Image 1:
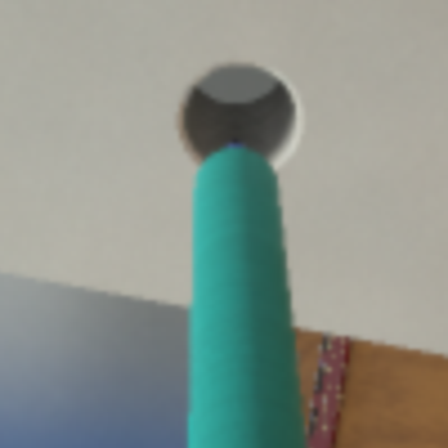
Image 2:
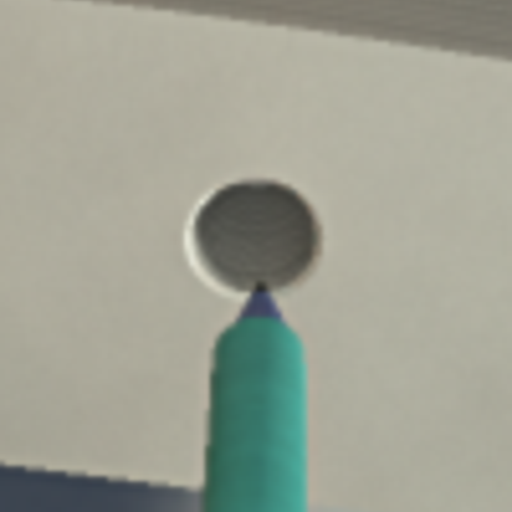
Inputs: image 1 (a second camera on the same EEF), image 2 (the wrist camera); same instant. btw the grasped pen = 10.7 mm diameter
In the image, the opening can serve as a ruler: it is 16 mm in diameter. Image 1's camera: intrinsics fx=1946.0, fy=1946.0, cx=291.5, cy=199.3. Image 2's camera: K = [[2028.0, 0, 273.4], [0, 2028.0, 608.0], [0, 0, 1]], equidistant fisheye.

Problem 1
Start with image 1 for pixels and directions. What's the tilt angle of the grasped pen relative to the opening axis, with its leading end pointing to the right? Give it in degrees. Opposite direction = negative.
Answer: 0.1

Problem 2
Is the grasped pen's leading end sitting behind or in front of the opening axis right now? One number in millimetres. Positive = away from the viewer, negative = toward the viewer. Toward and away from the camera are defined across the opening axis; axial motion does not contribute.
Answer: -0.5
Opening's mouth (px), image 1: [240, 120]
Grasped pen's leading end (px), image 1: [234, 143]
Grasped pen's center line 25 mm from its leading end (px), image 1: [237, 205]
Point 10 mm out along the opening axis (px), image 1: [241, 142]
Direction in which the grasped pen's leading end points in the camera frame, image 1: [-0.04, -0.33, 0.94]
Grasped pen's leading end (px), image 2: [261, 285]
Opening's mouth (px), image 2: [254, 240]
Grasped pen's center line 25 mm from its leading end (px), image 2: [258, 385]
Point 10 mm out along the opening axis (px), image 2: [252, 275]
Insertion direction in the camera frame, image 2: [0.01, -0.58, 0.81]
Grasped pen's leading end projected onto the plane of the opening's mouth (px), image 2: [262, 243]
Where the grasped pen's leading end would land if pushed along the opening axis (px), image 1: [233, 117]

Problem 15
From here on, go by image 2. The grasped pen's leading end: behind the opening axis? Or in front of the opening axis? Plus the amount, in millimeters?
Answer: Behind, 0.4 mm
